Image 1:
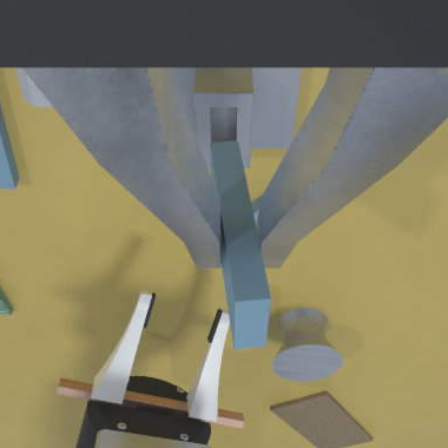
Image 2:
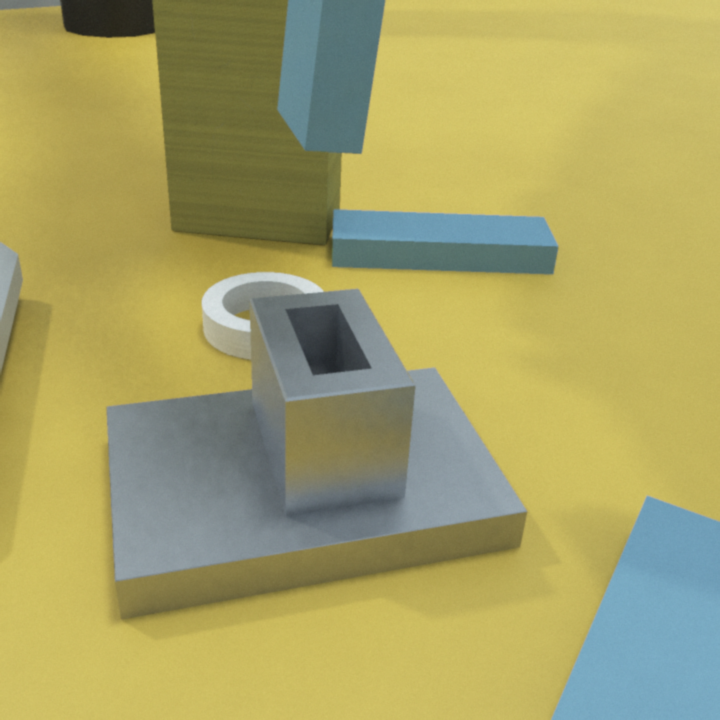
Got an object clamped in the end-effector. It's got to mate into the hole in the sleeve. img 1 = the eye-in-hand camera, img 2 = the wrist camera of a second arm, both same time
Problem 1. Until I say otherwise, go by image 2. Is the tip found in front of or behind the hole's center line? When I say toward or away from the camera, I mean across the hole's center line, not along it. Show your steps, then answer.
Image 2: tip at (317, 131), hole at (326, 337)
Image 1: tip at (224, 168), hole at (223, 133)
Let g be the gap along the axis, d the offset away from image 2's camera, and s the offset to the right in image 2
s ≈ -2.3 mm
In image 2 it looks 33.8 mm out along the axis: 0.86 g + 0.52 d = 33.8
In image 1 it looks 11.3 mm out along the axis: 0.58 g - 0.79 d + 0.2 s = 11.3
Solving: g = 33.5 mm, d = 9.7 mm
Answer: Behind

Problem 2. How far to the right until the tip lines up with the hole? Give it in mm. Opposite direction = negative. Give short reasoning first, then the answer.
Tip at (317, 131), hole at (326, 337)
Gap along the axis ≈ 33.6 mm
Pushed straight in, it lands at (314, 310)
Its miss has a component of 12.6 px to the left
Scale that way ≈ 5.53 px/mm
Offset = 12.6 / 5.53 = 2.3 mm
Answer: 2.3

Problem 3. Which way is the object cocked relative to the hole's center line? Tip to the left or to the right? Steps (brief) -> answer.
Tip at (317, 131)
10 mm back along its center line: (325, 69)
If it were straight, that would be at (318, 69)
The difference has a component of 6.7 px to the right
At about 6.33 px/mm, that's 6.7 / 6.33 = 1.1 mm
Its back end leans asin(1.1 / 10) = 6° that way, so its tip points to the left
Answer: Left

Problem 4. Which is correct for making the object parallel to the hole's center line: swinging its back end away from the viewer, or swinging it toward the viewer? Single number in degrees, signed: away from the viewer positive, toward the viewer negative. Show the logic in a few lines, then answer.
Tip at (317, 131)
10 mm back along its center line: (325, 69)
If it were straight, that would be at (318, 69)
The difference has a component of 0.5 px away from the viewer
At about 1.56 px/mm, that's 0.5 / 1.56 = 0.3 mm
Its back end leans asin(0.3 / 10) = 2° that way, so its tip points toward the viewer
Answer: -2

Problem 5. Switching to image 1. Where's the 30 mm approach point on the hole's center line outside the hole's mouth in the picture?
(223, 184)

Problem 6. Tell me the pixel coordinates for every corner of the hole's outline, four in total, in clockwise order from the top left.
(210, 107), (237, 107), (236, 157), (211, 157)

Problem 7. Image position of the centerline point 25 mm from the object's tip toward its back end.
(233, 219)

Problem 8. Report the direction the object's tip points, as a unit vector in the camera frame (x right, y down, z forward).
[-0.11, -0.80, 0.59]

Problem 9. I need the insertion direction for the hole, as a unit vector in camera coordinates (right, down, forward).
[0.00, -0.81, 0.59]

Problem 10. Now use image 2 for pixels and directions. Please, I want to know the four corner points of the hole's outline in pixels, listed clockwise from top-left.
(285, 309), (338, 304), (372, 368), (312, 375)

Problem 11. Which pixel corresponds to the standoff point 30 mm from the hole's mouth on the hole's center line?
(330, 173)

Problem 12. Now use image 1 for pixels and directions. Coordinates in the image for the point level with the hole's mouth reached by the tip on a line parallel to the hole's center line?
(224, 110)

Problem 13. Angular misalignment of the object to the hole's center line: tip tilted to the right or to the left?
Left

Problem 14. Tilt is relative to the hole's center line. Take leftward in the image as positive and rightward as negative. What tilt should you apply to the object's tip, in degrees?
-6°
